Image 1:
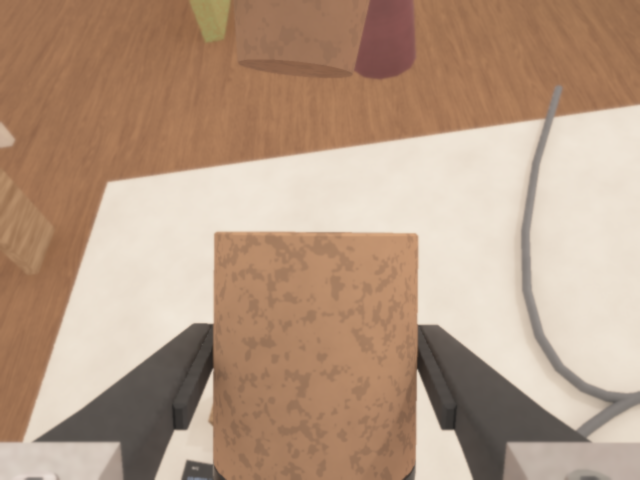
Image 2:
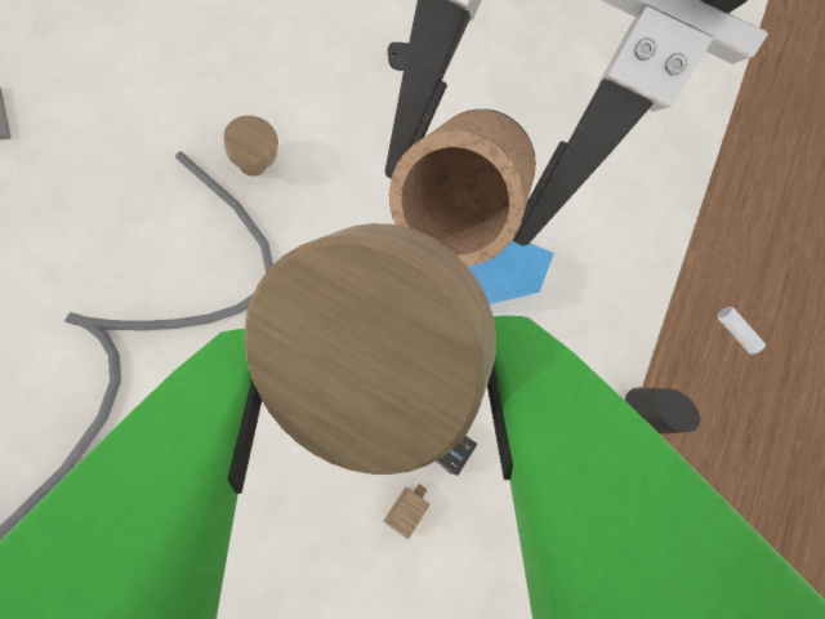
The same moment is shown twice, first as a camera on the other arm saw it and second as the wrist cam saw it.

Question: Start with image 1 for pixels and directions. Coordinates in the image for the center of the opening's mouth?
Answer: (316, 232)

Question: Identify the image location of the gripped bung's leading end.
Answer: (295, 69)

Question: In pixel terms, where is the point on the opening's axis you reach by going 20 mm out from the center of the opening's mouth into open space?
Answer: (317, 115)

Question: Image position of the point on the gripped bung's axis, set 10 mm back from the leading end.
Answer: (300, 13)

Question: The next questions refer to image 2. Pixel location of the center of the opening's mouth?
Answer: (453, 203)

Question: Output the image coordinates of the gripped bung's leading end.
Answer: (422, 295)

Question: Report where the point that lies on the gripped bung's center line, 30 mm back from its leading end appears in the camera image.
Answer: (372, 347)

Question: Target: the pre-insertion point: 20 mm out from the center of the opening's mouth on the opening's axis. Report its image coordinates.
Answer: (435, 230)

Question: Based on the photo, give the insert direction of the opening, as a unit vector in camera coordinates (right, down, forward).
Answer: [0.27, -0.47, 0.84]

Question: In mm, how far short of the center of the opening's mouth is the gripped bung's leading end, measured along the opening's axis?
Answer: 30.7 mm

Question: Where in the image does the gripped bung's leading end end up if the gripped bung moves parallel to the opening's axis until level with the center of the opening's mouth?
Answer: (452, 243)

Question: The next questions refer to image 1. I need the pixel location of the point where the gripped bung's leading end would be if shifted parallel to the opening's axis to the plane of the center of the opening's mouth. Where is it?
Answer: (294, 231)

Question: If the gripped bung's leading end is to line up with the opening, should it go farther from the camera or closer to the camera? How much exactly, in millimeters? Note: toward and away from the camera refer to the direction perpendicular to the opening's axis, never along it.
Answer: Closer, 9.8 mm

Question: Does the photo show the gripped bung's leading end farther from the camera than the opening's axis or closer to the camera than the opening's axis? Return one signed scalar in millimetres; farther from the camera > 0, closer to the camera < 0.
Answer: 9.8

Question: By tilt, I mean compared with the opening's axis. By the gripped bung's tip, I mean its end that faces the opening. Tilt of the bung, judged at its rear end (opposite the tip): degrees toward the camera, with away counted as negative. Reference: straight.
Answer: 9.8°

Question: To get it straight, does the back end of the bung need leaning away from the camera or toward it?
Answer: Away from the camera

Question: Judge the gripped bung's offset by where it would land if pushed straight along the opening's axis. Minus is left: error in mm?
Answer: -4.0 mm

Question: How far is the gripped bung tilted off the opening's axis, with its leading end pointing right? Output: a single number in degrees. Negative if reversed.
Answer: -4.3

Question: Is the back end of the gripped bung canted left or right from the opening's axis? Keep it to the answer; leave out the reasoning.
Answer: Right
